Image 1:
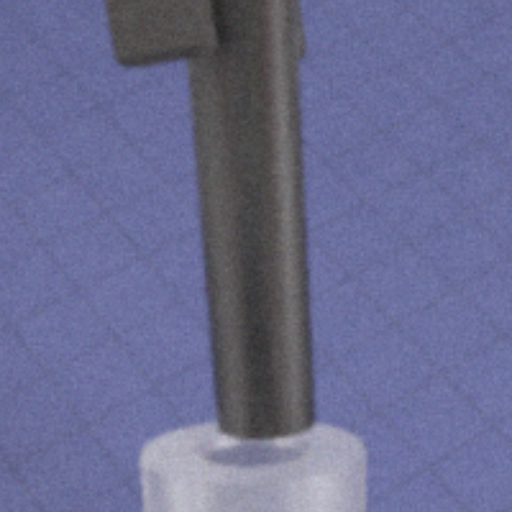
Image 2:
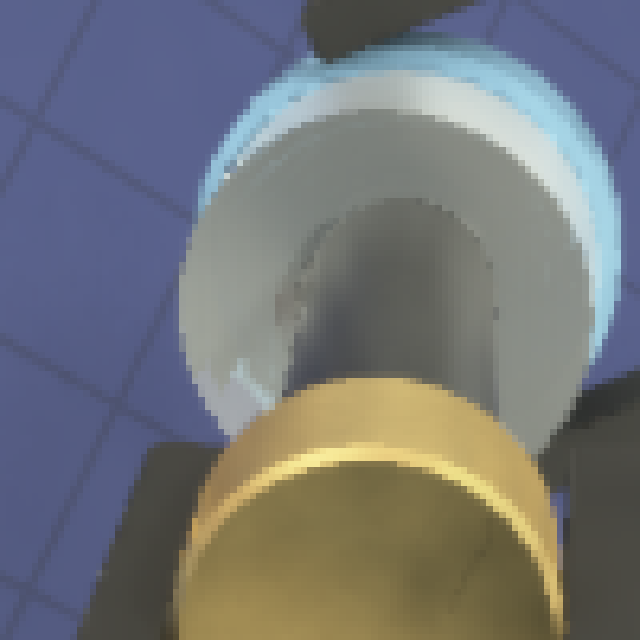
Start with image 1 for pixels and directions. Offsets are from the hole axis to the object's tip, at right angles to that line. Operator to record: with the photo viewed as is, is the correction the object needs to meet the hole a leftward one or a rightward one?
Leftward

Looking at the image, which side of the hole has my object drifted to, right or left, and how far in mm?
Right, 1.7 mm

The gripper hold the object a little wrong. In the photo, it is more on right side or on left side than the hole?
Right side

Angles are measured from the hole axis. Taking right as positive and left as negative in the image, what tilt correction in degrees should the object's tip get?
-2°

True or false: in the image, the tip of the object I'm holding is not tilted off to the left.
True

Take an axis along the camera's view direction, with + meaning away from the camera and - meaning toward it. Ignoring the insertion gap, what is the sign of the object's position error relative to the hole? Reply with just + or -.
-

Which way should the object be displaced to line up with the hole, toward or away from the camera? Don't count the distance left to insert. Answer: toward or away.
away

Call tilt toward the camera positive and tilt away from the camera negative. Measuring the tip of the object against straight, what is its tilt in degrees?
-3°

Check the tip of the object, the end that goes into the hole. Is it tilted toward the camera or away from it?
Away from it
